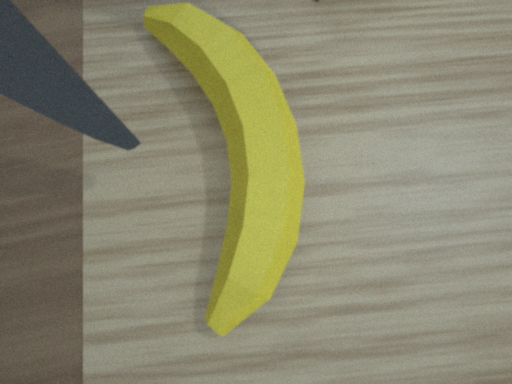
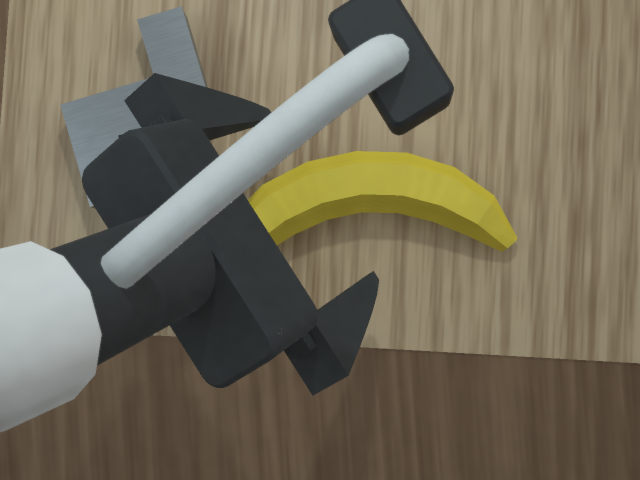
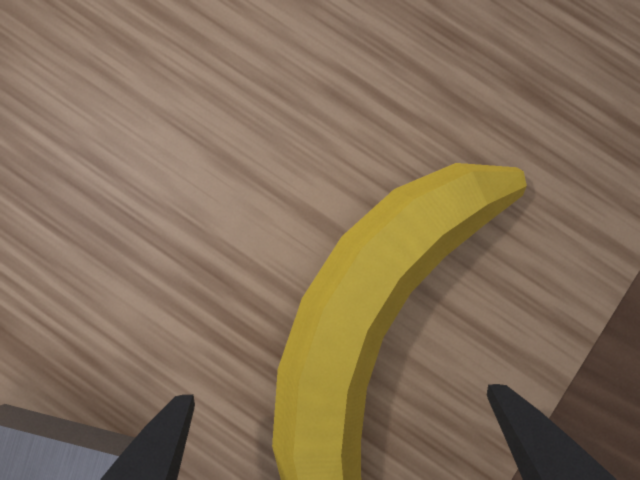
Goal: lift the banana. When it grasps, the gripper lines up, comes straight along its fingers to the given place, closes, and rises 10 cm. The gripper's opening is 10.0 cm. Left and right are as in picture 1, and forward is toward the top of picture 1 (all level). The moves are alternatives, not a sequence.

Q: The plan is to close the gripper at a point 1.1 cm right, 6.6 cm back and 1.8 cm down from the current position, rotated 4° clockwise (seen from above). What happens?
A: It slips out of the fingers as they lift.

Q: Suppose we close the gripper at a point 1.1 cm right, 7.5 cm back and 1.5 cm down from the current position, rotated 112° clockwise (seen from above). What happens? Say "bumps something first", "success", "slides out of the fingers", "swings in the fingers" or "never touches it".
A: slides out of the fingers
